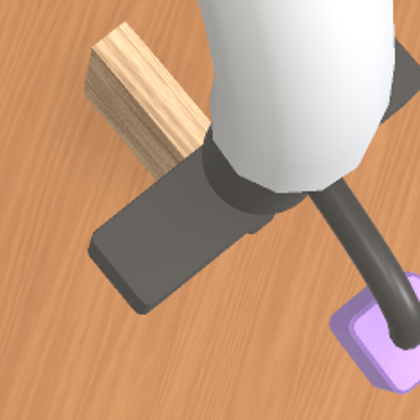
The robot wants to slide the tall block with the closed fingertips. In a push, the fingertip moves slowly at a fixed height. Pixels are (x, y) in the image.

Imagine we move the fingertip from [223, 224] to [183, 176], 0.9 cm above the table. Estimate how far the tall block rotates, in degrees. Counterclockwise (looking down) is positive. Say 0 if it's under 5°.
0
